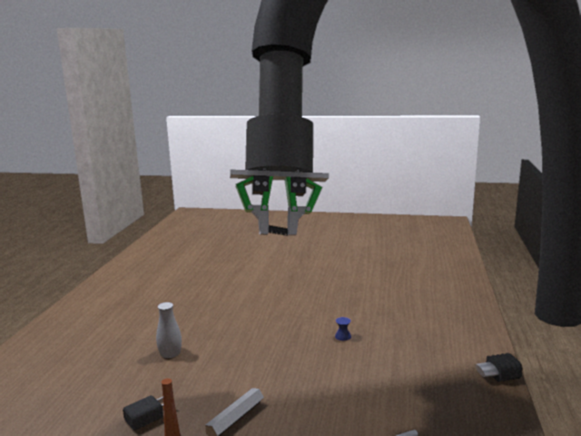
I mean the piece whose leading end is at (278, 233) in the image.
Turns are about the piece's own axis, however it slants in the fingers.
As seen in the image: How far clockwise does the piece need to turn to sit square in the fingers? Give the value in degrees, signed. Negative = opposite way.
-8

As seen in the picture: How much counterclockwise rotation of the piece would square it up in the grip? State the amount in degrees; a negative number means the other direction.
8

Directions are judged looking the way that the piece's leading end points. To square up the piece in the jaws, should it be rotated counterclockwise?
No

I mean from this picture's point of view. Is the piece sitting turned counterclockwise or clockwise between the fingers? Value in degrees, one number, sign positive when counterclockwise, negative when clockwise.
-8
